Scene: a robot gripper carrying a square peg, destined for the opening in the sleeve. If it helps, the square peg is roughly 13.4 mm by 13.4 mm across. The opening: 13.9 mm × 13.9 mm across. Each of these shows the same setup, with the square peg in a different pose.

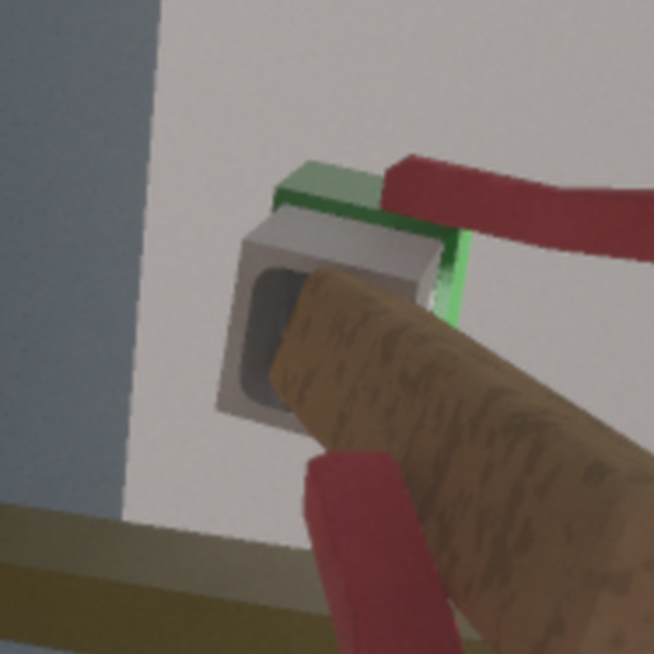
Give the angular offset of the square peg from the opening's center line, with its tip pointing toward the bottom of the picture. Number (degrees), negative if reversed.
3
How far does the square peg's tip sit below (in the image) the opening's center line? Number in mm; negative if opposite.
-0.8
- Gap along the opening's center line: 3.5 mm

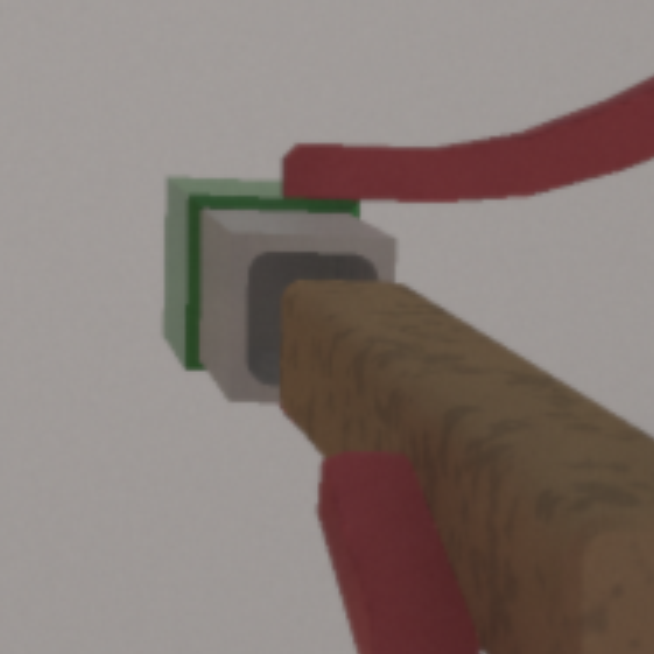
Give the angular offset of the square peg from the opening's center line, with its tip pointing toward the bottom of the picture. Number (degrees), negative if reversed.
0
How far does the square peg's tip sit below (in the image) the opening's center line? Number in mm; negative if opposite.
0.0
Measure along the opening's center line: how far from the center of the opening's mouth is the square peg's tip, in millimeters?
Hard to tell from nearly end-on: roughly 11 to 33 mm. A side view would help.
